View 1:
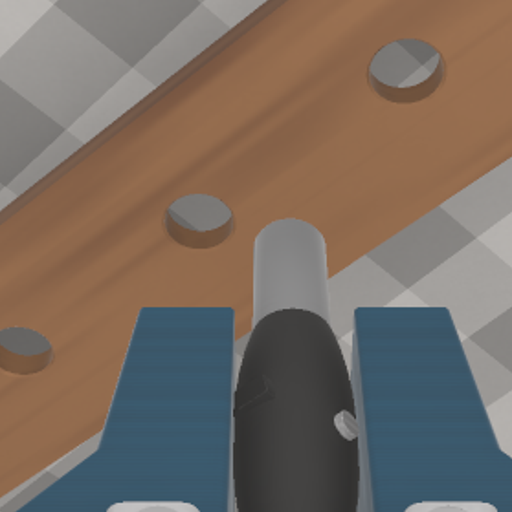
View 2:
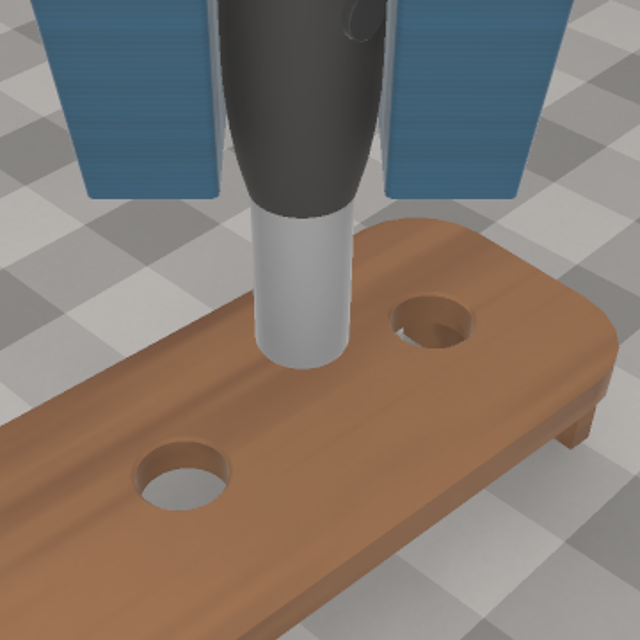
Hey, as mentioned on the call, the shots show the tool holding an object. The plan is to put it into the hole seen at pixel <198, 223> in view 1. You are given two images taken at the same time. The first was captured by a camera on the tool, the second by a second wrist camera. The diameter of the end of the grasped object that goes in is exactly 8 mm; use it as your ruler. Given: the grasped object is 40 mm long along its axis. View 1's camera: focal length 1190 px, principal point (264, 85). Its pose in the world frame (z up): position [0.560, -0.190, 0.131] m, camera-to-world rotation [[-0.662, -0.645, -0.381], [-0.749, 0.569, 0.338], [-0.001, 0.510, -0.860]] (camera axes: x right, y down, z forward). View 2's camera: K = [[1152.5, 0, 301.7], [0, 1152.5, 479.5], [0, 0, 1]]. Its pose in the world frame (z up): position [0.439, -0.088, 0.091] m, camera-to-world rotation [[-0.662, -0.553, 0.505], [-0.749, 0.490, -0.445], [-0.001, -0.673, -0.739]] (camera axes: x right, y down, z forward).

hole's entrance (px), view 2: (181, 472)
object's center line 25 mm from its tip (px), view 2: (302, 63)
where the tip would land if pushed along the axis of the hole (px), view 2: (302, 430)

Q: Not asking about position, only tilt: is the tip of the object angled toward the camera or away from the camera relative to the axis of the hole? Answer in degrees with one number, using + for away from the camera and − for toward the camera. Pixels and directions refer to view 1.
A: 0
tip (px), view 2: (302, 338)

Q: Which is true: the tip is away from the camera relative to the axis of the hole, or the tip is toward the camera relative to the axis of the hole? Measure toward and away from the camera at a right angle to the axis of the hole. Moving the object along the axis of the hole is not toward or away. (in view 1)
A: toward

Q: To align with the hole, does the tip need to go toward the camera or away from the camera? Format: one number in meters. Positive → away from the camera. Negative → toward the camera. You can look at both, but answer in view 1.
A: +0.006
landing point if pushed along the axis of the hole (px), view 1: (287, 188)
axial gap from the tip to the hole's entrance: 0.011 m
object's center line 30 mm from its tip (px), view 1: (295, 454)
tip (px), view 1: (289, 245)

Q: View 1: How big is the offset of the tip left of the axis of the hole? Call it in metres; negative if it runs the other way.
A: -0.011

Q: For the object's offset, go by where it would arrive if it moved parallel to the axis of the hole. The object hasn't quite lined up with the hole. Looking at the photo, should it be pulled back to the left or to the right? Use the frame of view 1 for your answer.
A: It should be pulled back to the left.
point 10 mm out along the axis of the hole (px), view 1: (194, 276)
